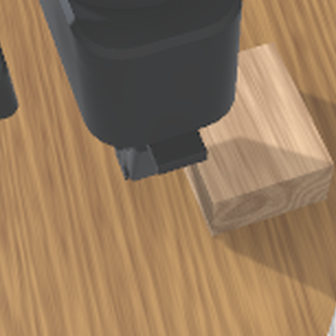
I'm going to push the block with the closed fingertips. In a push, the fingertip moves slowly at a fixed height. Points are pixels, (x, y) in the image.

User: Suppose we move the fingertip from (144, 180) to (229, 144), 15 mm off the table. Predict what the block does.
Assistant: It slides along with almost no turn.
